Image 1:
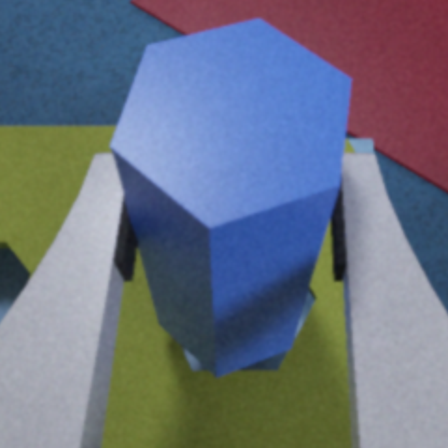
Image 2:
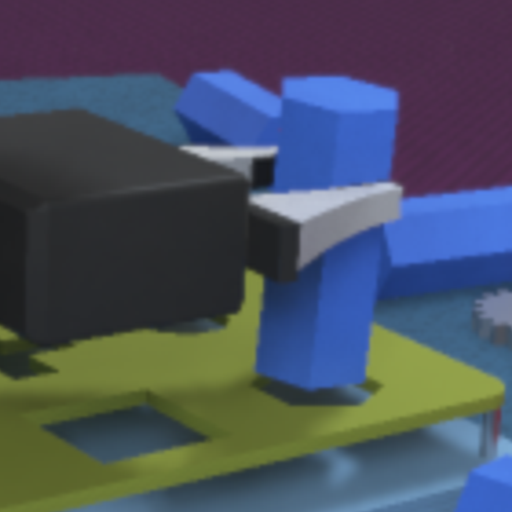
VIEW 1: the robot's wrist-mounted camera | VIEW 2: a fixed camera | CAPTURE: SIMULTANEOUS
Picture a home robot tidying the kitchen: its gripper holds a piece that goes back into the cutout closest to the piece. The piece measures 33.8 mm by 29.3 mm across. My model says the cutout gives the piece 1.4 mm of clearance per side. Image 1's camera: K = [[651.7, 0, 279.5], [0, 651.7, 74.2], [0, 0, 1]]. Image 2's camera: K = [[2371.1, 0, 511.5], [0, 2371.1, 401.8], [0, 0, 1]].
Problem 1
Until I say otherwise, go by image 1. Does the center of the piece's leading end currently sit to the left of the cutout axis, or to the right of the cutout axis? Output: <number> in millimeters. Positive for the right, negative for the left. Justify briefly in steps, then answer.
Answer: Lower end at [232, 298], cutout at [237, 297]
Gap along the axis ≈ 5.6 mm
Pushed straight in, it lands at [233, 306]
Its miss has a component of 5.6 px to the left
Scale that way ≈ 4.32 px/mm
Offset = 5.6 / 4.32 = 1.3 mm
=> -1.3

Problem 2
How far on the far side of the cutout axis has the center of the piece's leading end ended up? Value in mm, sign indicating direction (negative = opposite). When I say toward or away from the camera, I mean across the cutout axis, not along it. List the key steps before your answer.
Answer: Image 1: lower end at [232, 298], cutout at [237, 297]
Image 2: lower end at [310, 365], cutout at [316, 384]
Let g be the gap along the axis, d the offset away from image 1's camera, and s the offset to the right in image 1
s ≈ -1.3 mm
In image 1 it looks 0.1 mm out along the axis: 0.32 g + 0.95 d + 0.01 s = 0.1
In image 2 it looks 5.1 mm out along the axis: 0.94 g + 0.26 d - 0.21 s = 5.1
Solving: g = 5.6 mm, d = -1.8 mm
=> -1.8

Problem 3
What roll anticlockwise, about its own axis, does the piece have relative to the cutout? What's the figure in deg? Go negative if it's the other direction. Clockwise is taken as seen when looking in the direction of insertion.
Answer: 21
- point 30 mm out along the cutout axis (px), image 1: [230, 247]
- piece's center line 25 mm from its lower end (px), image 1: [233, 255]
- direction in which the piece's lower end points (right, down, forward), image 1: [-0.07, 0.60, 0.79]
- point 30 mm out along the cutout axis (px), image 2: [323, 278]
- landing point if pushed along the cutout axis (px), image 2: [308, 384]
